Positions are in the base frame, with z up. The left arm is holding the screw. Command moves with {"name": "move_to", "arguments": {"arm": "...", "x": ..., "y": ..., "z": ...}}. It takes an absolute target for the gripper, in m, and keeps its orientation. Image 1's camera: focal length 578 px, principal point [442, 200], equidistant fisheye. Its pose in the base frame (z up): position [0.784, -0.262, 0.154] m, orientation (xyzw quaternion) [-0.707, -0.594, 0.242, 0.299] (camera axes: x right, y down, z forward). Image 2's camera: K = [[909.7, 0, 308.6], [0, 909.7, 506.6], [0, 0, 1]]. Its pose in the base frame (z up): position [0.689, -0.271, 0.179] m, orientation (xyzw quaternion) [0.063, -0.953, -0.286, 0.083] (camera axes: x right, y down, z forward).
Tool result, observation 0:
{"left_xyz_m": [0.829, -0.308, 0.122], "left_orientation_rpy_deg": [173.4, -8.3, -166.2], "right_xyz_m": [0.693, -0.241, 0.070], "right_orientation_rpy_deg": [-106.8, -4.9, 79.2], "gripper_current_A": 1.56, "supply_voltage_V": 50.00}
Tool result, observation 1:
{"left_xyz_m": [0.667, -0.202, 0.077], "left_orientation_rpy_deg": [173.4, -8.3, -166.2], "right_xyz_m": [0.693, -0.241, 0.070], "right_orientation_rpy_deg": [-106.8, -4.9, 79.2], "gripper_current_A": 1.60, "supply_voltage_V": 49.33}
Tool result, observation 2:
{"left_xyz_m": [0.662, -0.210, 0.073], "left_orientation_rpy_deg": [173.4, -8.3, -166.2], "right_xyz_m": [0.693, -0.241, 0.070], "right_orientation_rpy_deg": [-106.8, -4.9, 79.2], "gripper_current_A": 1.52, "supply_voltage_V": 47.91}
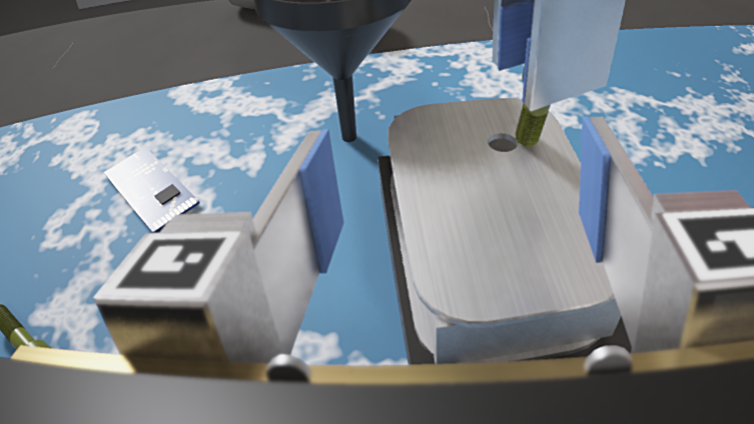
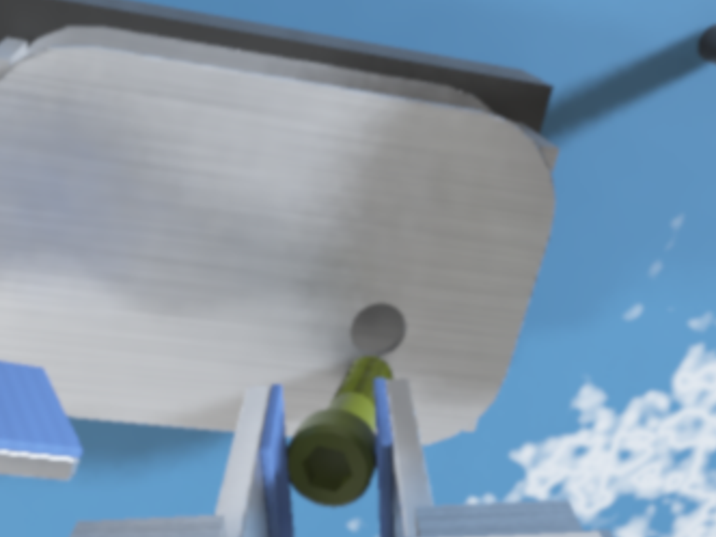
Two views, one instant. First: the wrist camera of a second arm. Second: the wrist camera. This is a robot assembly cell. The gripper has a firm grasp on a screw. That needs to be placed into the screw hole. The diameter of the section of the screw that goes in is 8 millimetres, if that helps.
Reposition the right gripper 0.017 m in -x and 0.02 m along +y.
{"name": "move_to", "arguments": {"arm": "right", "x": 0.676, "y": -0.221, "z": 0.070}}
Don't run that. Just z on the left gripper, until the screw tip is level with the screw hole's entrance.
{"name": "move_to", "arguments": {"arm": "left", "x": 0.662, "y": -0.210, "z": 0.072}}
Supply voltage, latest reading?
47.91 V
